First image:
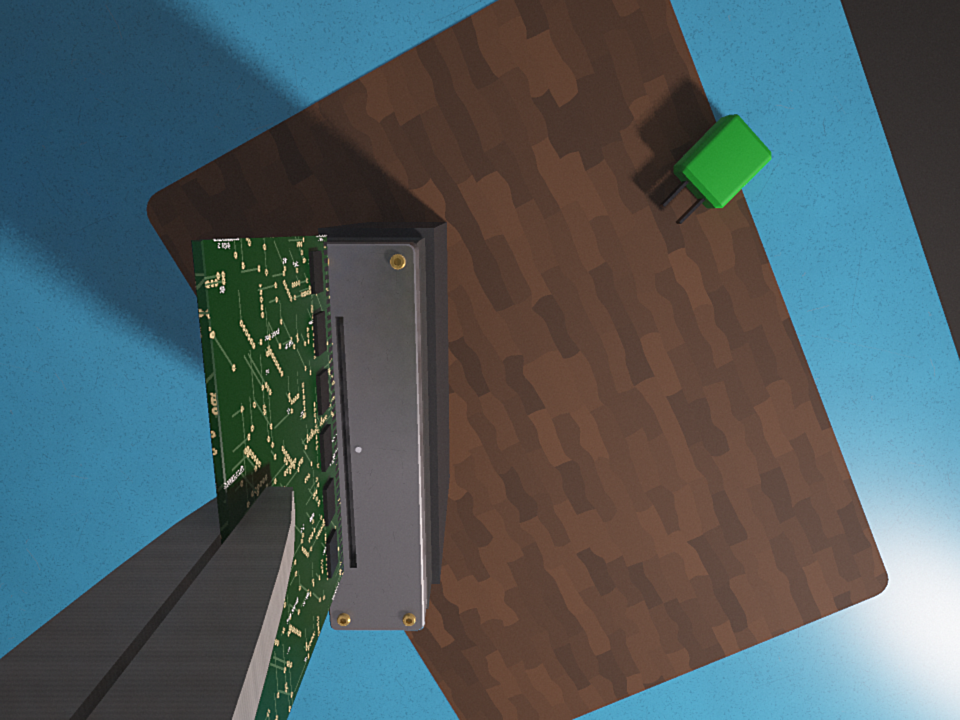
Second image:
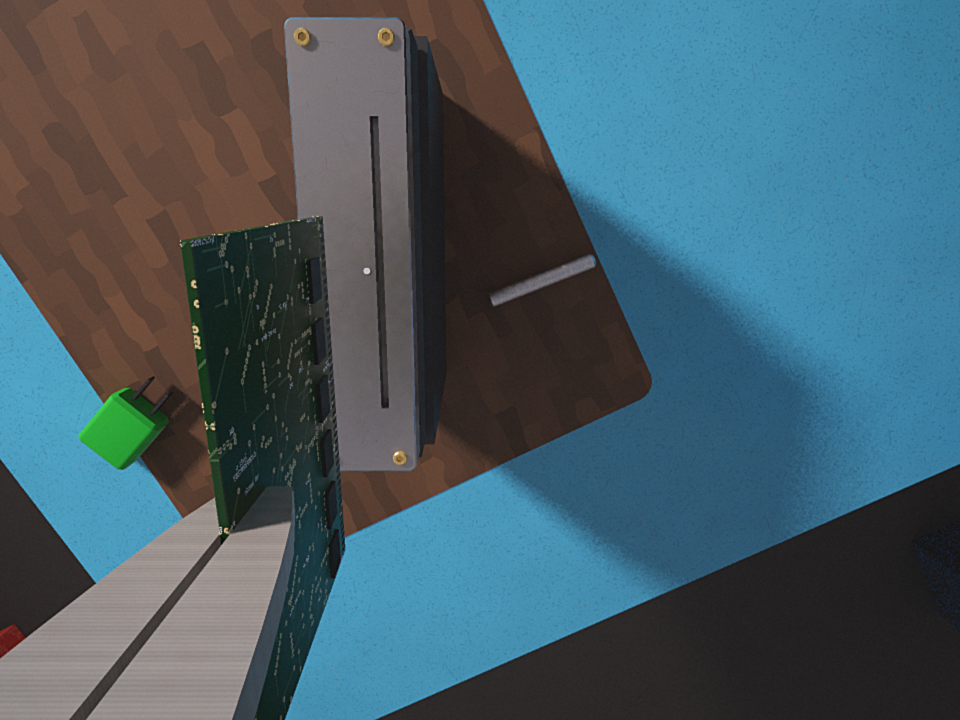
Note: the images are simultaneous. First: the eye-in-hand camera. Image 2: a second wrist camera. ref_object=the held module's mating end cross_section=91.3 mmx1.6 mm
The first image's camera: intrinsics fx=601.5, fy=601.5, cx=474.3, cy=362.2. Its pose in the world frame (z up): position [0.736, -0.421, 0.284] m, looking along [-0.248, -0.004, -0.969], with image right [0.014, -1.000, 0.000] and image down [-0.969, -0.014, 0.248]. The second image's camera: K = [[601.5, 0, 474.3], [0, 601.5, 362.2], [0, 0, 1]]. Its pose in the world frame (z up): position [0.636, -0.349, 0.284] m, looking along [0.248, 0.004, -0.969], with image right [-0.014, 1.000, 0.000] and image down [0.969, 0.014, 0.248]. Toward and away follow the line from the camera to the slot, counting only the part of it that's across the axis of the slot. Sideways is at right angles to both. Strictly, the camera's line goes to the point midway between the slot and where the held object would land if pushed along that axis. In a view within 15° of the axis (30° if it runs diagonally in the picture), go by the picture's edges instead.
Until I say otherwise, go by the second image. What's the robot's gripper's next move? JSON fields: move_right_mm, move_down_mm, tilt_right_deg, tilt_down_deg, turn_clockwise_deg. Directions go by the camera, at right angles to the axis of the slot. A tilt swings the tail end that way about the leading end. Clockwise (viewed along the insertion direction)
{"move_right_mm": 6.9, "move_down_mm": -28.1, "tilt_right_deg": 0, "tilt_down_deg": -2, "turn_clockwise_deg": 0}

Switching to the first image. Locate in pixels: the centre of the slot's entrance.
[346, 449]

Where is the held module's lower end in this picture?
[333, 413]

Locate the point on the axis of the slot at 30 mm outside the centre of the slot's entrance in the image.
[325, 488]

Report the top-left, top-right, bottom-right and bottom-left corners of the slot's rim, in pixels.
[335, 320], [343, 320], [356, 564], [349, 564]

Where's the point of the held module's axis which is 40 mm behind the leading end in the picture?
[286, 473]

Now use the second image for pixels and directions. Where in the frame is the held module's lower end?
[332, 396]

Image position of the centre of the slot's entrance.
[379, 270]

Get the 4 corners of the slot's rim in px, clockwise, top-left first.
[369, 120], [378, 120], [389, 404], [381, 404]

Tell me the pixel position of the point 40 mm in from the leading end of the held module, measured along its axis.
[285, 464]

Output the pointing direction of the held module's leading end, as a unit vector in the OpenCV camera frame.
[0.00, -0.28, 0.96]

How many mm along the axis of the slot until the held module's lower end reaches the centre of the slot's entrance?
43.4 mm

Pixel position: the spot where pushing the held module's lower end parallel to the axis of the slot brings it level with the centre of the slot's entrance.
[362, 356]

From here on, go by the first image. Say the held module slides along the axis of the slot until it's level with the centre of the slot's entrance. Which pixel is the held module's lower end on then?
[362, 370]
